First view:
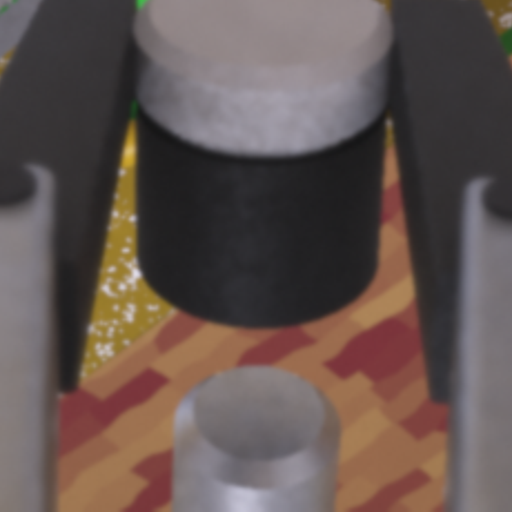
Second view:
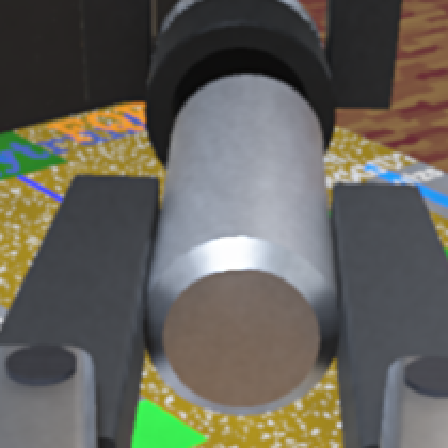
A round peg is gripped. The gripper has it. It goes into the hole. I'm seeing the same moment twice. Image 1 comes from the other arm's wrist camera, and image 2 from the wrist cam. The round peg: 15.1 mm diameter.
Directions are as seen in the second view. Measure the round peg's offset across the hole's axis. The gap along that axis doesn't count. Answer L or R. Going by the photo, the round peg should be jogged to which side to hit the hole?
L
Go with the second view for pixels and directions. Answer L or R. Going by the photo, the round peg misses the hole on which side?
R
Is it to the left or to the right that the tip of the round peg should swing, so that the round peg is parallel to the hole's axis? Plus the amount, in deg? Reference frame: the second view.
1.4° left
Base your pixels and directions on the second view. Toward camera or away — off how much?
1.9 mm toward the camera.
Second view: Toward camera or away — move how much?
1.9 mm away from the camera.
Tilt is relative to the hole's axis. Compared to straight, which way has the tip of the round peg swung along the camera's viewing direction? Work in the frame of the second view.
Toward the camera
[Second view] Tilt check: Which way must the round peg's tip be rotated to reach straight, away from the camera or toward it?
The tip must be rotated 2.8° away from the camera.
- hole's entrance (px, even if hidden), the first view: (257, 254)
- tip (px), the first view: (258, 411)
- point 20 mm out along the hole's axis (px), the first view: (252, 435)
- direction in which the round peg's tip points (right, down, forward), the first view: [0.04, -0.90, -0.44]
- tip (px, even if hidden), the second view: (247, 141)
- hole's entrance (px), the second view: (240, 115)
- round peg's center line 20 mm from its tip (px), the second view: (244, 219)
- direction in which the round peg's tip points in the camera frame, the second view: [0.01, -0.33, 0.94]
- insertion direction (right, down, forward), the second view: [-0.01, -0.29, 0.96]
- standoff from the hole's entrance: 15.6 mm
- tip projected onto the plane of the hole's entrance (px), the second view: (245, 98)
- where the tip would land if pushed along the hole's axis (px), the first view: (262, 268)
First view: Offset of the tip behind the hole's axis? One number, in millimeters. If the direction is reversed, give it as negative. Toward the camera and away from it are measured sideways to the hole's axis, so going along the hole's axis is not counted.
-1.9
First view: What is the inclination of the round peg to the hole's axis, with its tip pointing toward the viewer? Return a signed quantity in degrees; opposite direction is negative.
2.9
